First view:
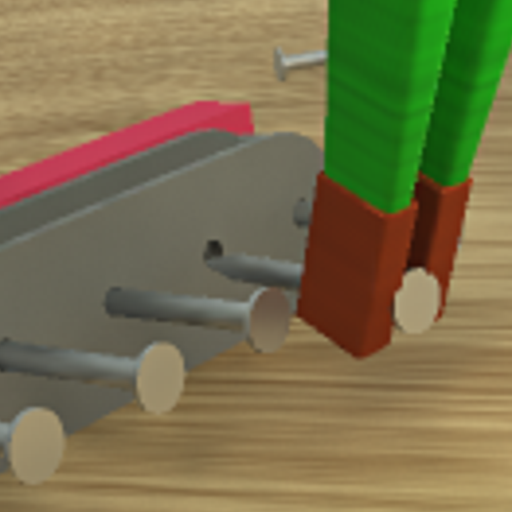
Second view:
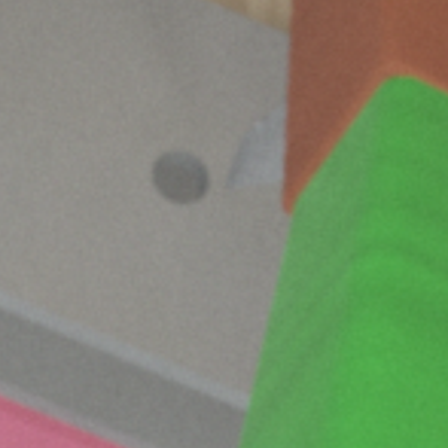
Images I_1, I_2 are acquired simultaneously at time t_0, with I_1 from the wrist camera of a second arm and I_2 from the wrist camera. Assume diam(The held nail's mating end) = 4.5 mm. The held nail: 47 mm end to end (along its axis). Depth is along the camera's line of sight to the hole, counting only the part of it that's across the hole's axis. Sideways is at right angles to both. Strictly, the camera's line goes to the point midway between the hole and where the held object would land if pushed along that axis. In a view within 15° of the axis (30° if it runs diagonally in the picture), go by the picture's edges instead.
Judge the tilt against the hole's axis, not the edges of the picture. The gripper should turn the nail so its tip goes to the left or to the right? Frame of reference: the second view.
So the tip goes to the right.
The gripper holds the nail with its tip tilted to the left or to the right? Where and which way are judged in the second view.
The tip is tilted to the left.
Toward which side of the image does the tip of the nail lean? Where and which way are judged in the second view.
Left
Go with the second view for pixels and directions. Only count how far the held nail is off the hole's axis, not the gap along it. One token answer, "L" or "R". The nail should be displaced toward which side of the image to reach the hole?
L
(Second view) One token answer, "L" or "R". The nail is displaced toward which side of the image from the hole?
R
